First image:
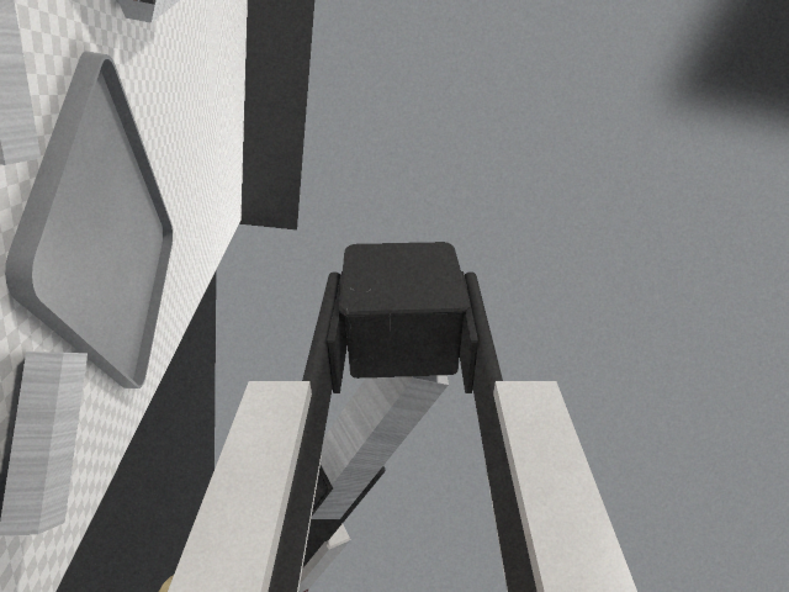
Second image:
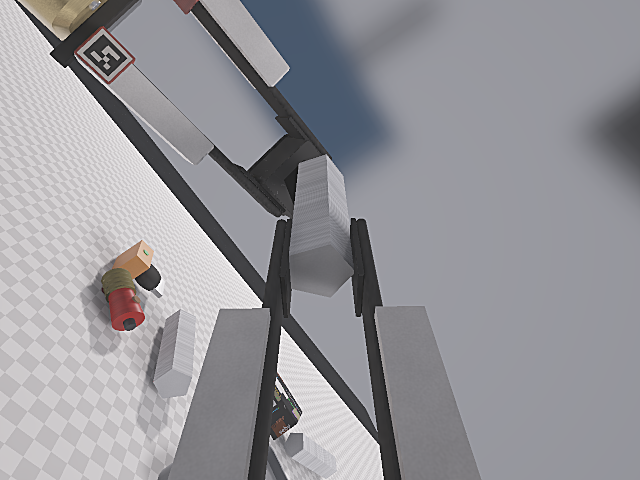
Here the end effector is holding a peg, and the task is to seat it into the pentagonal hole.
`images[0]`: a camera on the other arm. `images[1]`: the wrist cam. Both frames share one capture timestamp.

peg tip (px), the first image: (421, 359)
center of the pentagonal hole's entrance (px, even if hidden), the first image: (401, 339)
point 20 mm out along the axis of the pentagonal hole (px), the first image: (401, 377)
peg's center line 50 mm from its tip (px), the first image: (358, 442)
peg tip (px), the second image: (319, 176)
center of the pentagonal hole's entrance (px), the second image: (305, 184)
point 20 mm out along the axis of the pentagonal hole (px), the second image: (321, 190)
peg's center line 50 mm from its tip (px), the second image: (319, 220)
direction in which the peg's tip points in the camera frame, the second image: [-0.02, -0.57, 0.82]
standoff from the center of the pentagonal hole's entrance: 8.9 mm
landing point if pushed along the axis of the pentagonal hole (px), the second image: (312, 173)
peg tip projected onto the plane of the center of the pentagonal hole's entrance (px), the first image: (421, 341)

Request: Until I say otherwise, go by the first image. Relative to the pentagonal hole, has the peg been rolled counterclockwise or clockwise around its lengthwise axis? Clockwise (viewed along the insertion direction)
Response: clockwise

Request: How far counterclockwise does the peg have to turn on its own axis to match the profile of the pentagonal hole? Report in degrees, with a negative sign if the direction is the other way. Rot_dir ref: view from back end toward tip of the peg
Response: 16

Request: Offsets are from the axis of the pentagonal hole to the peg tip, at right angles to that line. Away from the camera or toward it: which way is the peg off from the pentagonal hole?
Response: toward

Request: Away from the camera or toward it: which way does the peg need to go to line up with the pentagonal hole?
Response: away

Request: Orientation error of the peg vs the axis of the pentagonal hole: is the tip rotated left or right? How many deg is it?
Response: right, 31 degrees

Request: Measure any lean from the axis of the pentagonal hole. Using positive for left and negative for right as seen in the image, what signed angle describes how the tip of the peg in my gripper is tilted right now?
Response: -31°

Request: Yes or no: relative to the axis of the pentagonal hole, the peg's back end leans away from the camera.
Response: no

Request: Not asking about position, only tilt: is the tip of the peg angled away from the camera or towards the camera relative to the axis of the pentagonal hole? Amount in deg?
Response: away, 9 degrees

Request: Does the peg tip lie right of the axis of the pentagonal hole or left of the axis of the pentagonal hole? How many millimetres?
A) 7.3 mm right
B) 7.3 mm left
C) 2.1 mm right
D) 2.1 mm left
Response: A

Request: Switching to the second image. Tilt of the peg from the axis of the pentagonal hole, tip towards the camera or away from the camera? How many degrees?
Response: away, 22 degrees
